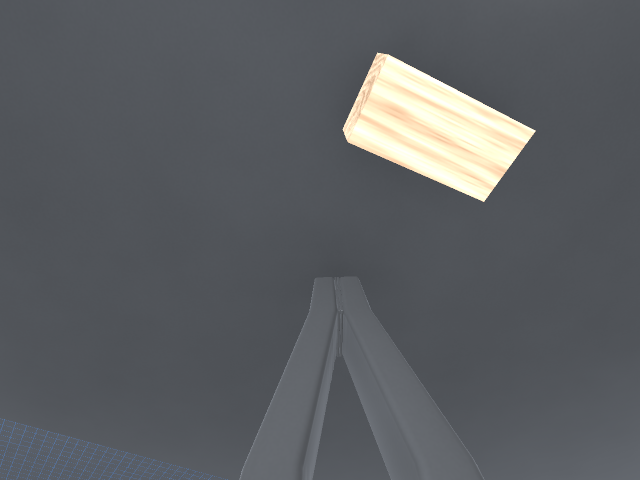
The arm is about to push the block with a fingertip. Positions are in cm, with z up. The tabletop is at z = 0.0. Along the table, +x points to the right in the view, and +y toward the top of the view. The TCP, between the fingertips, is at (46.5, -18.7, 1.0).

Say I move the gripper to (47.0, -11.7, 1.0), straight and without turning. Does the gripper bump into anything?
Yes.

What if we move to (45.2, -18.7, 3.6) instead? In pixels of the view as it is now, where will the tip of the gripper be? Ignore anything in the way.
(297, 358)

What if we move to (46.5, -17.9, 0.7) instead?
(336, 279)

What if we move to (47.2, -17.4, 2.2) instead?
(358, 294)

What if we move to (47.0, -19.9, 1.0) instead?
(346, 324)
